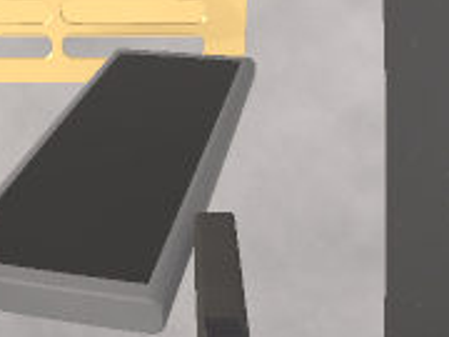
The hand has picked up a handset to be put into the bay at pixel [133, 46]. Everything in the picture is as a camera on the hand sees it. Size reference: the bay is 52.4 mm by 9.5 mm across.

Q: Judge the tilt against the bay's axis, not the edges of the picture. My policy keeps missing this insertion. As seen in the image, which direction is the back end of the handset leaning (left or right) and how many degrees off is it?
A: Left, 13 degrees
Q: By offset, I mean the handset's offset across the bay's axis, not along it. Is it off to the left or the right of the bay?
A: right
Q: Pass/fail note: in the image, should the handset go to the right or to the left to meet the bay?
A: To the left
